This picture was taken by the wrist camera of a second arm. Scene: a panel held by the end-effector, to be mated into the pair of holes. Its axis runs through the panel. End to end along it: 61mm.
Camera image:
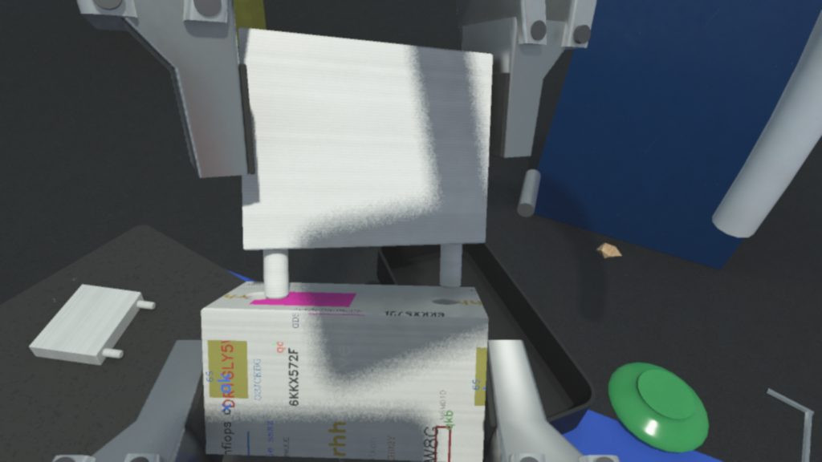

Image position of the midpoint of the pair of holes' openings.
[351, 298]

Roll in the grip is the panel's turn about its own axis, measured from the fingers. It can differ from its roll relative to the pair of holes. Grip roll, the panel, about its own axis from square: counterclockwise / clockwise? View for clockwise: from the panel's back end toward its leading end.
clockwise

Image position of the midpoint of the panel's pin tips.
[368, 291]

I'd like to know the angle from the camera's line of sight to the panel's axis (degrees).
75.7°

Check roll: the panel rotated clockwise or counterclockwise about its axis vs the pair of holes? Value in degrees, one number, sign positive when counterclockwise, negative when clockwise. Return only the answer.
19.3

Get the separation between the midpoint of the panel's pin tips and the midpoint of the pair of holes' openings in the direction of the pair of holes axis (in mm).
0 mm

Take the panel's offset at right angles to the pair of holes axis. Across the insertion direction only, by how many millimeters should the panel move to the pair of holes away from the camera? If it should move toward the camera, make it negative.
-6 mm

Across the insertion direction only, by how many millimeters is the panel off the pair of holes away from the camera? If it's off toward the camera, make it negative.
+6 mm

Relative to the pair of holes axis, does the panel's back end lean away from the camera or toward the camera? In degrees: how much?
0.0°

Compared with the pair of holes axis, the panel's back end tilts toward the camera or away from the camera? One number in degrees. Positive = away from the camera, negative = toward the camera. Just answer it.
0.0

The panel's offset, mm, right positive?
4 mm

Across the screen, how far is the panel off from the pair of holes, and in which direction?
4 mm to the right

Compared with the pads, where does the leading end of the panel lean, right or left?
left

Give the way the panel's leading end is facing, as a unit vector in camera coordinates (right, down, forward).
[-0.02, 0.99, 0.12]

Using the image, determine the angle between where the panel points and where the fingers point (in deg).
10.0°

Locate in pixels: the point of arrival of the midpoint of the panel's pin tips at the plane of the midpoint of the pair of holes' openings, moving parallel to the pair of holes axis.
[368, 291]
